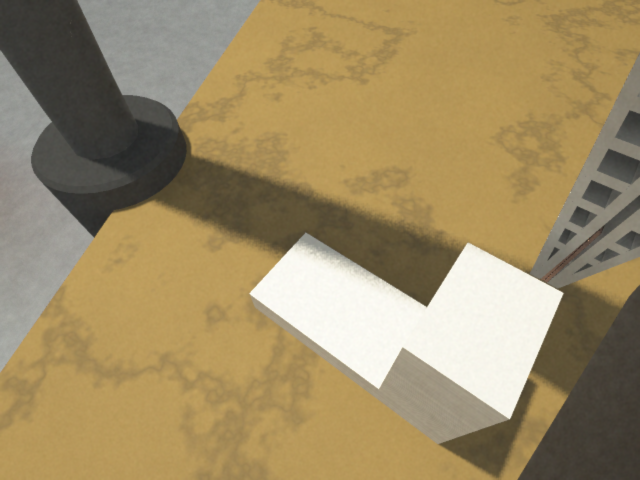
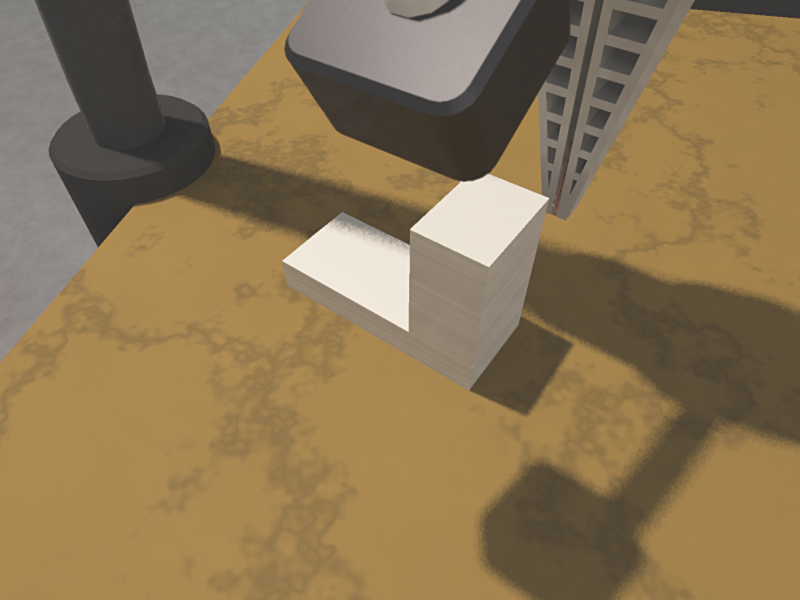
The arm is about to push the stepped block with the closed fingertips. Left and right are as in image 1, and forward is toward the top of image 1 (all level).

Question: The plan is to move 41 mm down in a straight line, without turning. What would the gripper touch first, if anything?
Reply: Nothing
